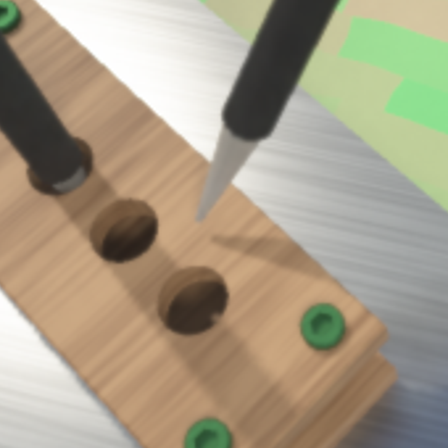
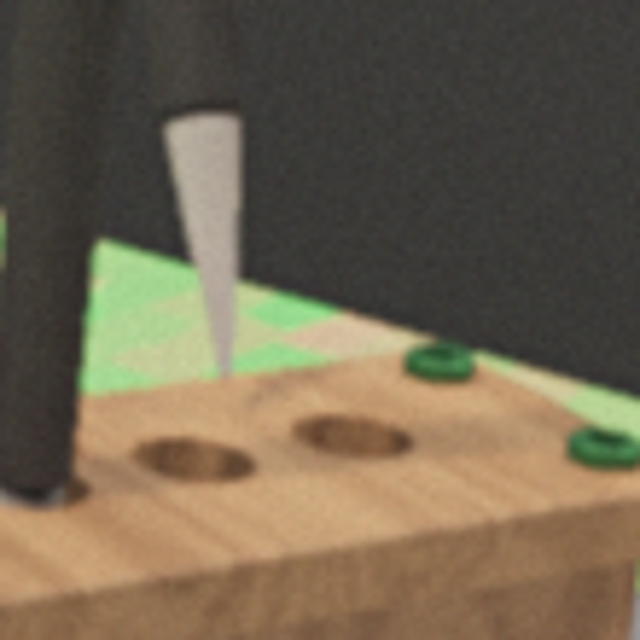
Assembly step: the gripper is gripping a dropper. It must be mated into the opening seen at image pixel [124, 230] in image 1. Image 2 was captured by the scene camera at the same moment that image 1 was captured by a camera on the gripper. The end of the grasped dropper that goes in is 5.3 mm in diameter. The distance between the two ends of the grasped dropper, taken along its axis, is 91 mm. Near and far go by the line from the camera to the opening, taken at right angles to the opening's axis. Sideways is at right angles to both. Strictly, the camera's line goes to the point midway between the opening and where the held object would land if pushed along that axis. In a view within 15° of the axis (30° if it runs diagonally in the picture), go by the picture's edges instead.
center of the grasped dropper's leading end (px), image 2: [226, 375]
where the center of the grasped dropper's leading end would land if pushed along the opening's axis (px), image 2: [221, 412]
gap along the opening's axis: 2.8 mm
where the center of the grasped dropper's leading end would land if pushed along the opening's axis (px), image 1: [203, 228]

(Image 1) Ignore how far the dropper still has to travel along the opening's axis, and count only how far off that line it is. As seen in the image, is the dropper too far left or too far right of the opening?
Too far right

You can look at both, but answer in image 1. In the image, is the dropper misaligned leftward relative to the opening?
No
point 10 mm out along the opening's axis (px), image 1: [102, 198]

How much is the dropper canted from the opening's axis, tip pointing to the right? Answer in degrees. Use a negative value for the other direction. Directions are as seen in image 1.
-31

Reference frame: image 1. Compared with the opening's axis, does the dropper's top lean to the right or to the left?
right
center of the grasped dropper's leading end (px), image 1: [198, 219]
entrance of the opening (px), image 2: [193, 460]

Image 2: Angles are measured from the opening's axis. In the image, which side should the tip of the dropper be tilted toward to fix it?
Left

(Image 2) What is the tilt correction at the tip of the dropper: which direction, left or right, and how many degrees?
Left, 12°
